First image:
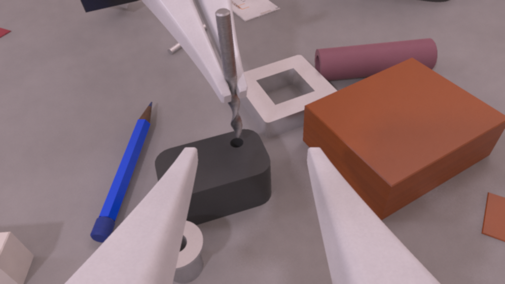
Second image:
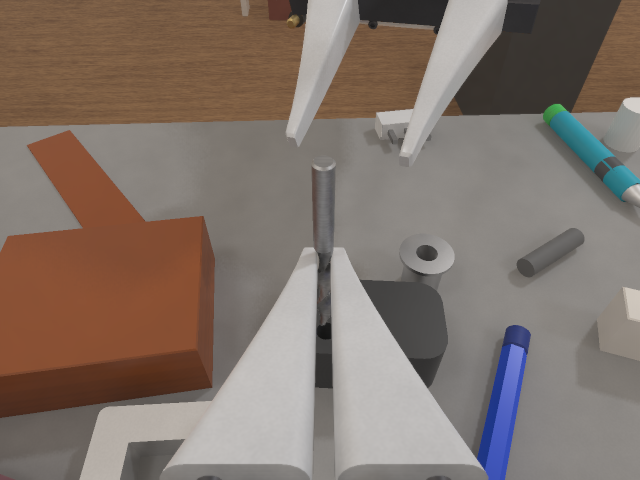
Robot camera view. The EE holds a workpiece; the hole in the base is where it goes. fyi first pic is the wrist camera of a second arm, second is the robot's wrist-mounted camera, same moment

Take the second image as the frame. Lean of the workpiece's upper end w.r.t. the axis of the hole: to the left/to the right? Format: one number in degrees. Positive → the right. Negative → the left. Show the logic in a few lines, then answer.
Leading end at [323, 319]
50 mm back along its center line: [323, 227]
If it were straight, that would be at [323, 227]
The difference has a component of 0.0 px to the right
At about 3.27 px/mm, that's 0.0 / 3.27 = 0.0 mm
Its upper end leans asin(0.0 / 50) = 0° that way
=> 0
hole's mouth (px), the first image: [236, 142]
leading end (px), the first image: [237, 133]
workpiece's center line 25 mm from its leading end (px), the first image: [233, 100]
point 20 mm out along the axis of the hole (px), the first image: [233, 117]
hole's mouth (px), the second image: [326, 331]
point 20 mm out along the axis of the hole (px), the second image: [326, 301]
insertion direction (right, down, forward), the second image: [0.00, 0.69, 0.73]
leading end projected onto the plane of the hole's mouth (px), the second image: [323, 329]
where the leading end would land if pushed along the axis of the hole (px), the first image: [238, 142]
